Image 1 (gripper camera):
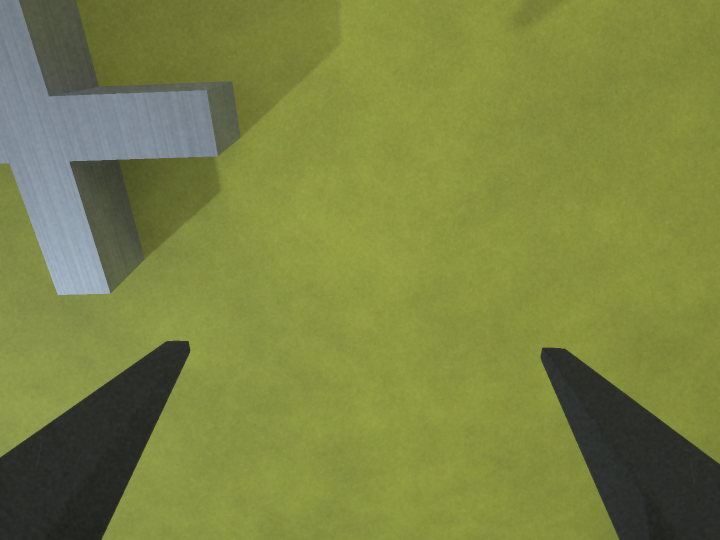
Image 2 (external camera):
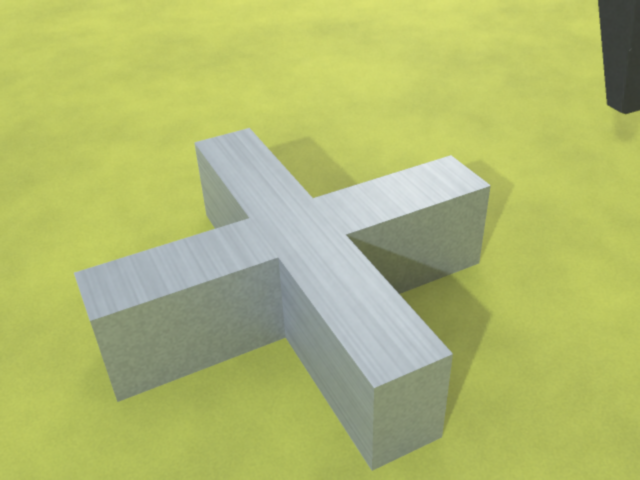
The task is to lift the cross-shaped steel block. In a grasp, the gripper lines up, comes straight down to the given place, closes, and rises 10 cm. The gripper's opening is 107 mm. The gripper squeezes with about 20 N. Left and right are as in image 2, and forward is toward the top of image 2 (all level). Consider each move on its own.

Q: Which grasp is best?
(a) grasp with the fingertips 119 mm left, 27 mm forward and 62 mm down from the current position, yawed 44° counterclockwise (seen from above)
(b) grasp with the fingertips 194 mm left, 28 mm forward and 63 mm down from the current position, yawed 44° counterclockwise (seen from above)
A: (a)

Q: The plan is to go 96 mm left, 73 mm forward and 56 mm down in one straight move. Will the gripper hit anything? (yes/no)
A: yes
